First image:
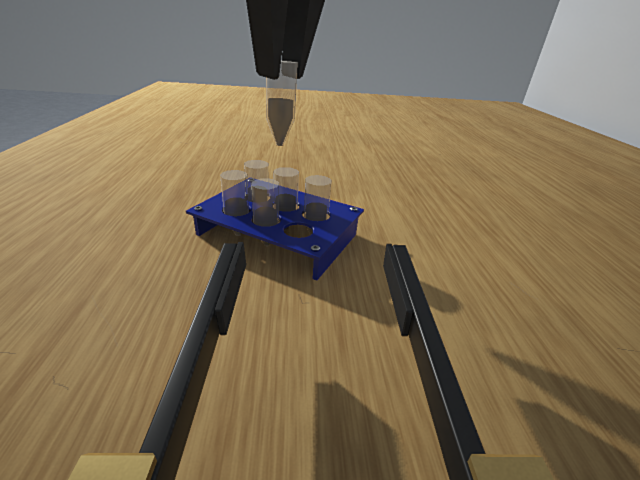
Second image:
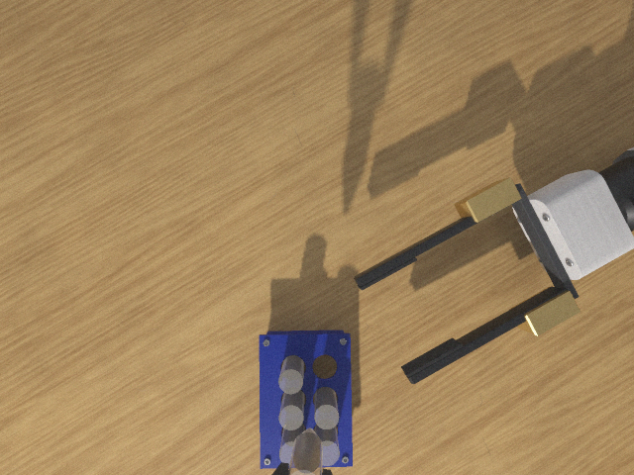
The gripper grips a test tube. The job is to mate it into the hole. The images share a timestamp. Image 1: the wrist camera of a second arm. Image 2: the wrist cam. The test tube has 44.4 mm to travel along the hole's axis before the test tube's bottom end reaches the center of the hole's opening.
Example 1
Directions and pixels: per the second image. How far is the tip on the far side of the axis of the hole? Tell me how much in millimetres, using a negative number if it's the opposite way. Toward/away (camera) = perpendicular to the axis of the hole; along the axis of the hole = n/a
19.9
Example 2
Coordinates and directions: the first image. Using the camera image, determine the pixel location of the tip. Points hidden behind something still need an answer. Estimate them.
(279, 145)
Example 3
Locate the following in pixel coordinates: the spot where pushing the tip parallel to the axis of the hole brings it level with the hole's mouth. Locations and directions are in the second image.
(310, 395)
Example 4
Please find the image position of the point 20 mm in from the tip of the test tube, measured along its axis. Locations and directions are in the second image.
(307, 454)
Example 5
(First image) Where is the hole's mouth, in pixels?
(298, 229)
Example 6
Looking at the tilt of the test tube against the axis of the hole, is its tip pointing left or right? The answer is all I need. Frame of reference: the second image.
Right
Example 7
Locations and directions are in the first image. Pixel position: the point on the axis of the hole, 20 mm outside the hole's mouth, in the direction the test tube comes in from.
(299, 199)
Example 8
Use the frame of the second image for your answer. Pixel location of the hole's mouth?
(324, 367)
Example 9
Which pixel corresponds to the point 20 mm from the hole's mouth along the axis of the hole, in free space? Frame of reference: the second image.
(325, 378)
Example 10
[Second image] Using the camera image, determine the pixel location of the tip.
(309, 431)
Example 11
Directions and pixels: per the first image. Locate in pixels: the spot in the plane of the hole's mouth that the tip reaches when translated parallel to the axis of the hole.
(279, 213)
